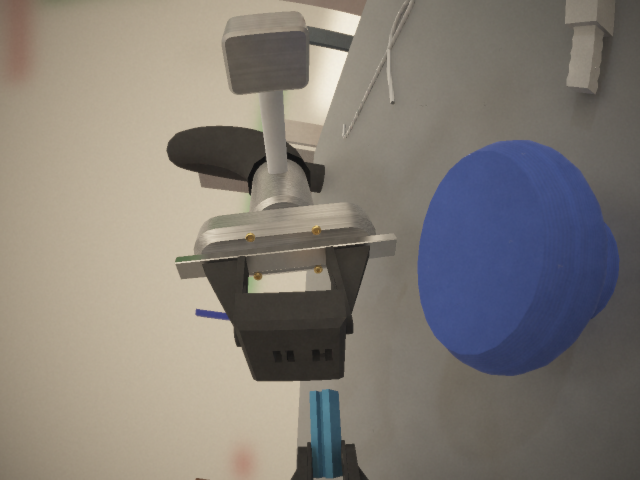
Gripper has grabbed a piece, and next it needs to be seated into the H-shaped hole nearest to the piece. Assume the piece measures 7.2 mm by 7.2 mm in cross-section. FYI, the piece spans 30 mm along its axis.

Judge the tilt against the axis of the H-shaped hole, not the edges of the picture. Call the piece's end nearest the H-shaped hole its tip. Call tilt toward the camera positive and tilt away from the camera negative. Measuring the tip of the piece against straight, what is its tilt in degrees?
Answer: +19°
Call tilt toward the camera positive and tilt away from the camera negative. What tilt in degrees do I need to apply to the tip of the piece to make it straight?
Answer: -19°
